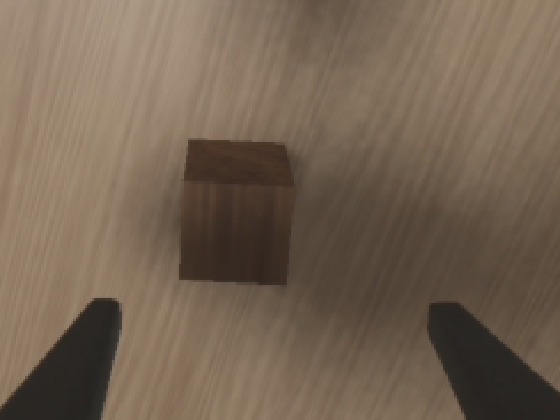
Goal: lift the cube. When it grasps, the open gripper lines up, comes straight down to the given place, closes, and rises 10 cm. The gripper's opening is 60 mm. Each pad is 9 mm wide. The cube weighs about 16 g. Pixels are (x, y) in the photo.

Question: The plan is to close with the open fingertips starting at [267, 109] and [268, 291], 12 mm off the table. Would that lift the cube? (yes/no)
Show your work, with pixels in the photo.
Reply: Way in: clear.
The fingers overlap it by 18 mm from their tips.
Width at the pads: 30 mm
Once gripped, the pads press on it head-on.
Weight: about 16 g
Center of mass: [234, 207], 11 mm horizontally from the middle of where it's gripped
The pads can hold that.
Answer: yes
